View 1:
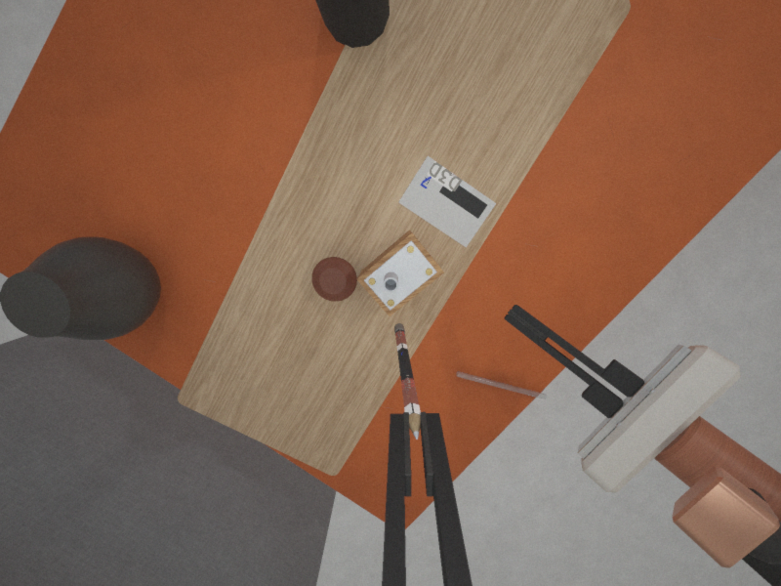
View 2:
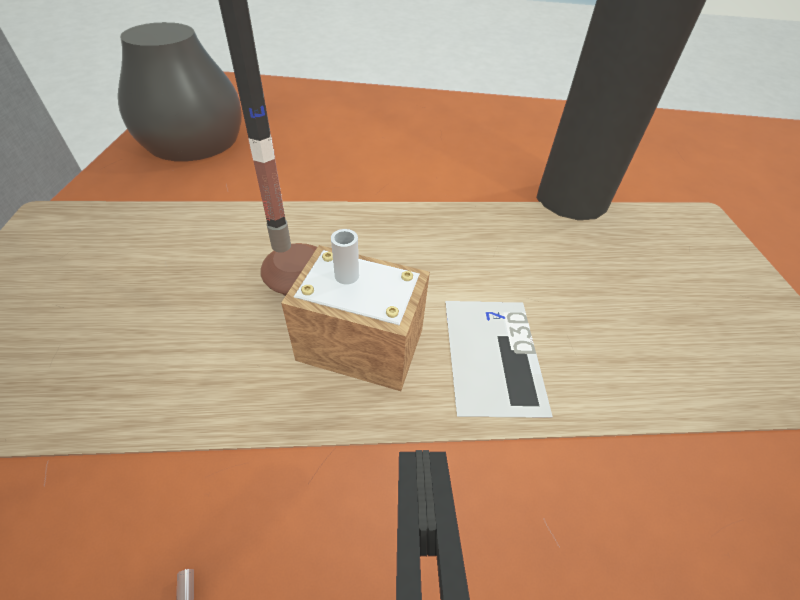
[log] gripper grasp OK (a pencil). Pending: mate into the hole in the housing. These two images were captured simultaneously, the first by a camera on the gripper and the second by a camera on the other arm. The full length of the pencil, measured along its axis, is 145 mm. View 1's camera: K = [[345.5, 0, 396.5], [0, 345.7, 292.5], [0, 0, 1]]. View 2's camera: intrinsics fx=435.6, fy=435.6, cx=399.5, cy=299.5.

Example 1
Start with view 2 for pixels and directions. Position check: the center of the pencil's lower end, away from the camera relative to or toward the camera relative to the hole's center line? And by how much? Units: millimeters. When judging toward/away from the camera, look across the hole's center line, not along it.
Toward, 18.6 mm
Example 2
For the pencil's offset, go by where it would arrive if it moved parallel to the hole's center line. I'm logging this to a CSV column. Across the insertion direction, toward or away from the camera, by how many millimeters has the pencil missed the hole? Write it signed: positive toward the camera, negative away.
18.6
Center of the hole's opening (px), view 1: (390, 284)
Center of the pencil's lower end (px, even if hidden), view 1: (399, 327)
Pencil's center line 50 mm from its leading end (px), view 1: (402, 351)
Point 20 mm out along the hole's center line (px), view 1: (390, 290)
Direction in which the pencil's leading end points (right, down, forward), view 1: [-0.05, -0.23, 0.97]
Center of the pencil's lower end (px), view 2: (281, 247)
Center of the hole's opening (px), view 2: (344, 237)
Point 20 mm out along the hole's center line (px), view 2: (342, 204)
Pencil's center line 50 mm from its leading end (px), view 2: (260, 141)
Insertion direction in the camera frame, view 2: [-0.04, 0.66, 0.75]
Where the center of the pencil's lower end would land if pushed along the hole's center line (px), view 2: (286, 270)
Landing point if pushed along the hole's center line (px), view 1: (399, 322)
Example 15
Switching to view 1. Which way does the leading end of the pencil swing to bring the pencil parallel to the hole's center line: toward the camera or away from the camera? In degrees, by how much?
0 degrees
